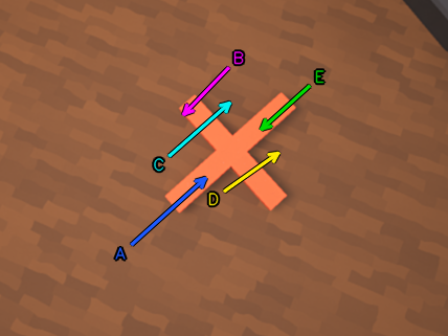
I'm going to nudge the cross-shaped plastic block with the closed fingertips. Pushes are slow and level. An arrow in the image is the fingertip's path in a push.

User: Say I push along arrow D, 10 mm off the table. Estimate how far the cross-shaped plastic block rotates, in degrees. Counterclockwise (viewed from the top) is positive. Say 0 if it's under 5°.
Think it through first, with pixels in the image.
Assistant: The push goes from [224, 190] to [278, 153].
In the image, it goes mostly right.
The center of mass is at [231, 152].
The push's line passes below the center of mass.
Pushing right, below the center of mass, turns it counterclockwise.
Answer: 30
